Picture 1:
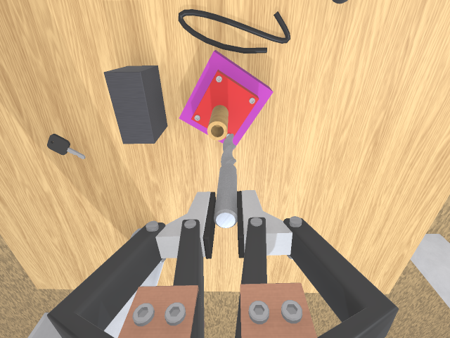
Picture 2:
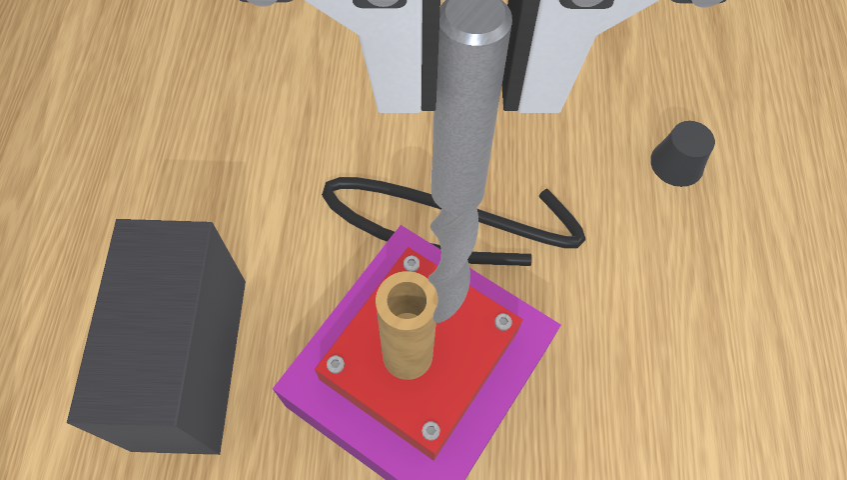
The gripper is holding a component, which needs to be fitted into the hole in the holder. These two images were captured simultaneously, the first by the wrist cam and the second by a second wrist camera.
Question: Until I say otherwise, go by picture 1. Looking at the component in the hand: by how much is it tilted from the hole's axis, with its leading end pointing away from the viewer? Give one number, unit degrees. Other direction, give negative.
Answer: +3
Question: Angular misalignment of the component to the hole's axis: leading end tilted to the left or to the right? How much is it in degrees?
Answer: Right, 1 deg
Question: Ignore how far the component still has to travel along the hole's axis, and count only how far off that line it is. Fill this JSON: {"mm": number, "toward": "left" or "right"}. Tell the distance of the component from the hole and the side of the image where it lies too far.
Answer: {"mm": 12, "toward": "right"}
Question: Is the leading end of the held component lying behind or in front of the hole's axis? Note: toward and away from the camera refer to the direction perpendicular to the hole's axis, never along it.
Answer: Behind
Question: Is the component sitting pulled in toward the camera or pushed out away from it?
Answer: Pushed out away from the camera, 3 mm.
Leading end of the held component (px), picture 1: [229, 138]
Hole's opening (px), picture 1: [217, 131]
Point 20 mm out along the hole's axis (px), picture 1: [215, 139]
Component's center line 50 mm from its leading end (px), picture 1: [228, 163]
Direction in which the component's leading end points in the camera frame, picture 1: [0.01, -0.45, 0.89]
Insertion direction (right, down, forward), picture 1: [0.00, -0.50, 0.87]
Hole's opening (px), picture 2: [406, 300]
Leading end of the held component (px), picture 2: [446, 307]
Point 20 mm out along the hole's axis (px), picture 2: [406, 273]
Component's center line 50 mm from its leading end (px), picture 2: [455, 217]
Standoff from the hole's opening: 7 mm
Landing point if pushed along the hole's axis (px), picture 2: [444, 315]
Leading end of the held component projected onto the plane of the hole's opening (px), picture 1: [229, 135]
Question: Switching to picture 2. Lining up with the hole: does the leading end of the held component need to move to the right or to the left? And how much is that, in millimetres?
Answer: Left, 11 mm
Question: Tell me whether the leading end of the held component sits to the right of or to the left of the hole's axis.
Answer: Right
